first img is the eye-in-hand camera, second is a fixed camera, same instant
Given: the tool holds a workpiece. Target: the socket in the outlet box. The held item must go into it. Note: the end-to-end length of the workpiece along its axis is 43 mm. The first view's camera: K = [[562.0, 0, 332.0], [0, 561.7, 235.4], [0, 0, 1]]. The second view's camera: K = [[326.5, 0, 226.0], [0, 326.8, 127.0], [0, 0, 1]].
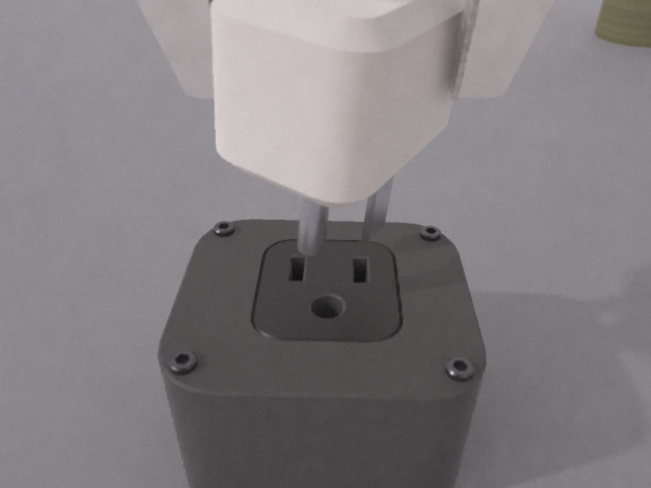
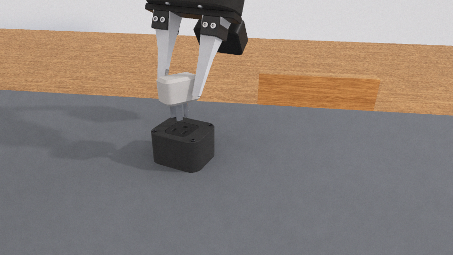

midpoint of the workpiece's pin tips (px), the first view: (328, 233)
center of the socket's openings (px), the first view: (328, 284)
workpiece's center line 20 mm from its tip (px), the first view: (340, 133)
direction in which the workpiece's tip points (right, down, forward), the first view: [-0.09, 0.79, 0.61]
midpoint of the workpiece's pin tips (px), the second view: (181, 117)
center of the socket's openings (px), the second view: (181, 128)
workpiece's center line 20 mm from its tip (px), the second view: (179, 98)
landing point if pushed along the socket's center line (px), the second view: (181, 128)
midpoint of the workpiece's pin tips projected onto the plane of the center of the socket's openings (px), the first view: (327, 285)
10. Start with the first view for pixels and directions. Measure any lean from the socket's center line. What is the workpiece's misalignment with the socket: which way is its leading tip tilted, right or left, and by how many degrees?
Left, 5 degrees
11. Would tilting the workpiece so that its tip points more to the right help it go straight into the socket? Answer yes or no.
yes
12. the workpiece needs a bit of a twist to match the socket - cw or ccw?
ccw
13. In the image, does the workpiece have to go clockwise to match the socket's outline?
No.
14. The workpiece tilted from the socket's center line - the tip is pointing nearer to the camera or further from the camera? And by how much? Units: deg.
2 degrees further
